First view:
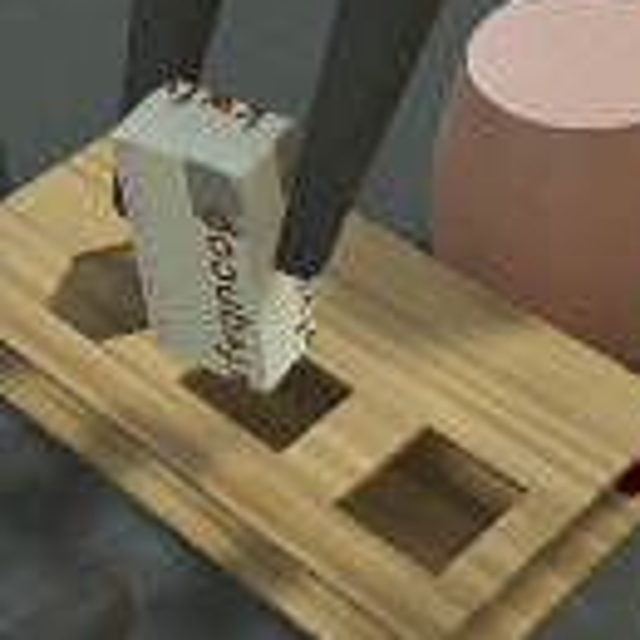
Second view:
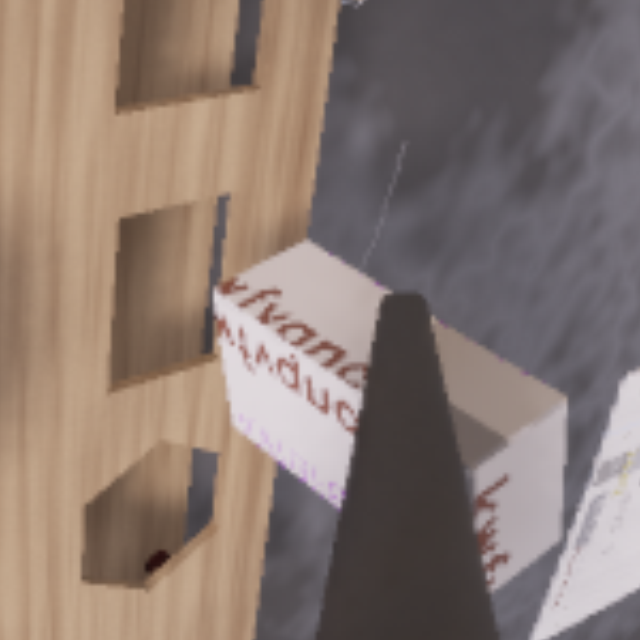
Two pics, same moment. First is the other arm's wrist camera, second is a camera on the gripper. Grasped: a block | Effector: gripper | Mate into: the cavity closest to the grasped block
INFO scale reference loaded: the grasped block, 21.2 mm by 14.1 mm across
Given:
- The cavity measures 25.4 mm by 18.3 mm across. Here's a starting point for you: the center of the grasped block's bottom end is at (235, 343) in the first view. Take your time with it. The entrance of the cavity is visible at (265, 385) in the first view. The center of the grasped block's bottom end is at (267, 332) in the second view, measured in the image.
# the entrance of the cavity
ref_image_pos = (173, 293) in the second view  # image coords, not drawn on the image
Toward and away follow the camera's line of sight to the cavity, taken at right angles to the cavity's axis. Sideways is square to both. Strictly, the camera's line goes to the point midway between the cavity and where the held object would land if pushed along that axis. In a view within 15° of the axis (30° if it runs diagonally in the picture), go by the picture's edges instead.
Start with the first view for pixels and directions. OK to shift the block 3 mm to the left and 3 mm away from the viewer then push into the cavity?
No. That move goes the wrong way. Twist the block 13° clockwise, as seen from its tail end. Move the block 3 mm to the right and 3 mm away from the viewer. Then push it straight in.
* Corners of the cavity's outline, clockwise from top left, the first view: (173, 380), (252, 321), (357, 390), (278, 454)
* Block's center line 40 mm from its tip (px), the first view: (204, 138)
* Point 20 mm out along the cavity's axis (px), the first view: (248, 298)
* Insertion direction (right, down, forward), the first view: [0.06, 0.63, 0.78]
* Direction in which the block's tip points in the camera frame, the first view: [0.02, 0.62, 0.78]
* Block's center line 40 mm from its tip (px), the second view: (505, 497)
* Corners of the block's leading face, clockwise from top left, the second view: (213, 288), (301, 242), (315, 372), (233, 419)
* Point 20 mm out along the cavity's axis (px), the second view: (271, 369)
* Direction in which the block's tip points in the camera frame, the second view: [-0.67, -0.29, 0.68]
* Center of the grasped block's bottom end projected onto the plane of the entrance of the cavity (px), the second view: (200, 283)
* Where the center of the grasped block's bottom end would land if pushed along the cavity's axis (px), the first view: (247, 401)
